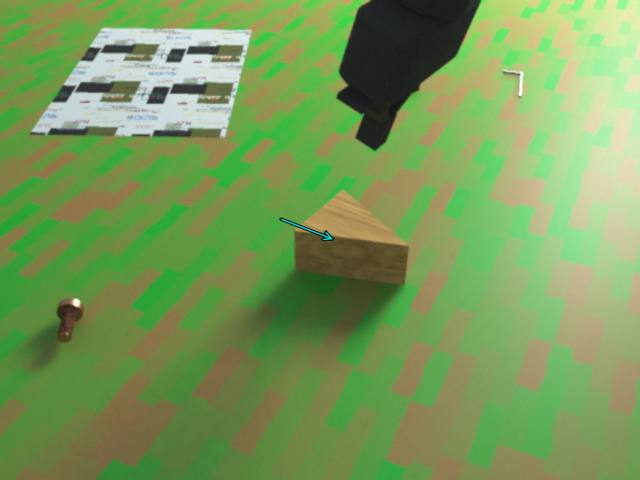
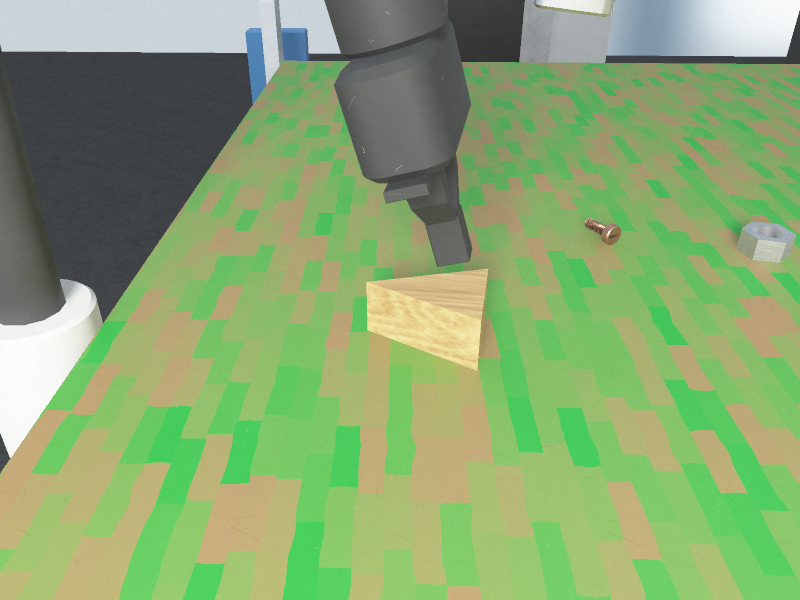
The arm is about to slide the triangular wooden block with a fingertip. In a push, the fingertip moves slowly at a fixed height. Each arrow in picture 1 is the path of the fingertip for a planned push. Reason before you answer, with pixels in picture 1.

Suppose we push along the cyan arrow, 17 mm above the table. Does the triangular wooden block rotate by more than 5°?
Center of mass: [347, 240]
Path: [281, 219] to [331, 238]
Looking along the push, its line passes 1 mm right of the center of mass.
That leaves almost no lever to turn it.
Answer: No.
